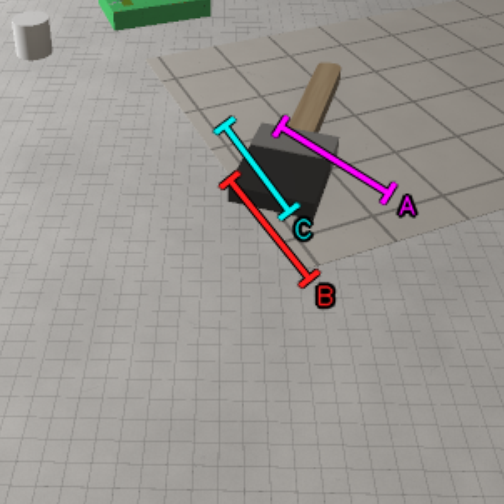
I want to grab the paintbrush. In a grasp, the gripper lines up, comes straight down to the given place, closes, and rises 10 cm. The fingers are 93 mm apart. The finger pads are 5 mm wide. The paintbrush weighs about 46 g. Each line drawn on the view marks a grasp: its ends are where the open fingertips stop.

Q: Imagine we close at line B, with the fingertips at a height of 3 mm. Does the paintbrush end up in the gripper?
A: No
